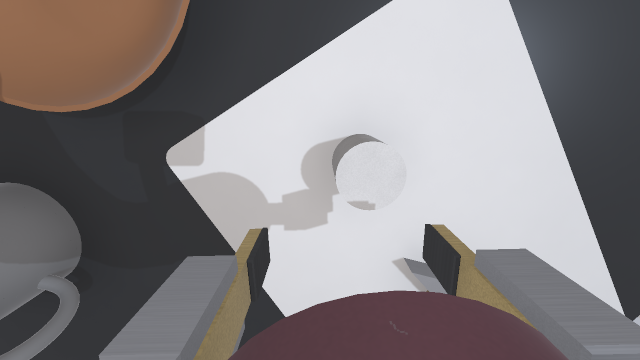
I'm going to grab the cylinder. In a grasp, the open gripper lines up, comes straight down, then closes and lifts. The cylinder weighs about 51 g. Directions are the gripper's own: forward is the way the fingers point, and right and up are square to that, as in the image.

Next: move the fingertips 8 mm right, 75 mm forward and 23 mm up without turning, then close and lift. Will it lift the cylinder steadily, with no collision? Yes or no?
Yes

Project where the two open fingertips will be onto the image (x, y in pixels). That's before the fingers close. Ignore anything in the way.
(299, 160) and (396, 157)
